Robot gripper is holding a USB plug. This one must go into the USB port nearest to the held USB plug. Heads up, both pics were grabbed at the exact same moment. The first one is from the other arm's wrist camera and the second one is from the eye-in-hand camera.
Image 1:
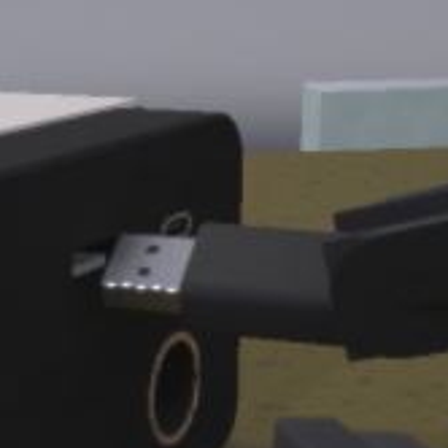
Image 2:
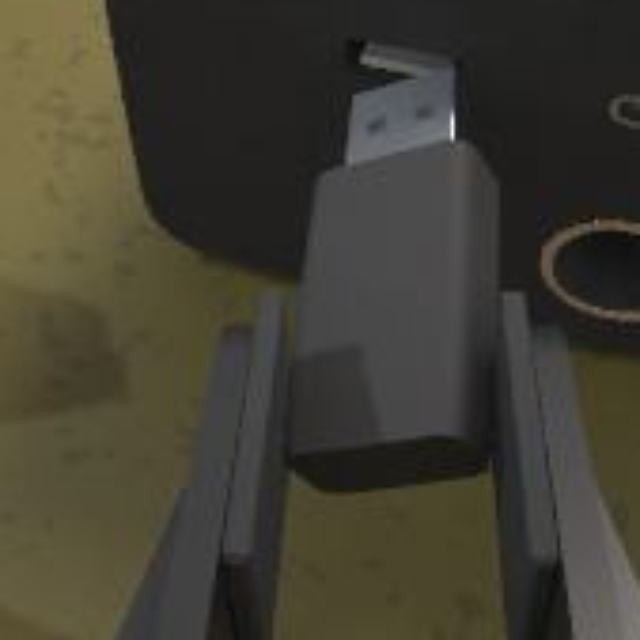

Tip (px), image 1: (112, 269)
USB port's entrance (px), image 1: (94, 260)
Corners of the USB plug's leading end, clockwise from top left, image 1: (120, 232), (123, 256), (103, 307), (100, 283)
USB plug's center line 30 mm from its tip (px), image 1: (317, 287)
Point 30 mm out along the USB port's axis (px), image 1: (286, 281)
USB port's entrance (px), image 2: (403, 67)
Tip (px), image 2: (412, 93)
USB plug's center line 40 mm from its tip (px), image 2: (388, 436)
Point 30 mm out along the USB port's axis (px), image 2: (308, 286)
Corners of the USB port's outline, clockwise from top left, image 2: (346, 37), (462, 60), (460, 96), (346, 72)
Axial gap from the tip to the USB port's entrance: 2.1 mm
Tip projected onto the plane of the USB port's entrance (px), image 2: (417, 80)
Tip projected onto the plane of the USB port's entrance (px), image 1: (99, 267)
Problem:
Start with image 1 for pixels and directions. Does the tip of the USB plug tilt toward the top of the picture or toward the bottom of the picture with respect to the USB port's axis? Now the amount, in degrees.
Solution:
Down, 1°
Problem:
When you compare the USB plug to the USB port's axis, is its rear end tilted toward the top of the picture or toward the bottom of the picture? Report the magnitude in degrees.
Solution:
Up, 1°
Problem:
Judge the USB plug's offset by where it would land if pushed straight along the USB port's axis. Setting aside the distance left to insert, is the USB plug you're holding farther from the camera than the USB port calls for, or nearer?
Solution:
Farther
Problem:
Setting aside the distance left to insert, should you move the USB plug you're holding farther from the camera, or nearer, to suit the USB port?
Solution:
Nearer
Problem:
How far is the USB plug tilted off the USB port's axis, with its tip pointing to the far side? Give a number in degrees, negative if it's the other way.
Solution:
-13
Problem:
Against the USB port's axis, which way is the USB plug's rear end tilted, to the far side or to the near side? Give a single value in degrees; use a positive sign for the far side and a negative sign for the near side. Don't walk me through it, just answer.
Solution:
13
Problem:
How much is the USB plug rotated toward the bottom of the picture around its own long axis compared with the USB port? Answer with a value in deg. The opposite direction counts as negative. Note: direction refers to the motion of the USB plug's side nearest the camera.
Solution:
26
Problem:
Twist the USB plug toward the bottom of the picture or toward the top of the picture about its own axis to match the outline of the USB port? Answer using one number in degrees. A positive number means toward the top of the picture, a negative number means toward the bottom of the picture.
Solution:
26
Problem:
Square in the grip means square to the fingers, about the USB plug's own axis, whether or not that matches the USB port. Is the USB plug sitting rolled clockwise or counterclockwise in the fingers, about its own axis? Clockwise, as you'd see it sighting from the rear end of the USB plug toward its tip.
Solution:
Counterclockwise
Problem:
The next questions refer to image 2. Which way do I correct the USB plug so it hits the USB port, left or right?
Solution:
left
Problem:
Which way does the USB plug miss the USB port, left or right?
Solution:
right
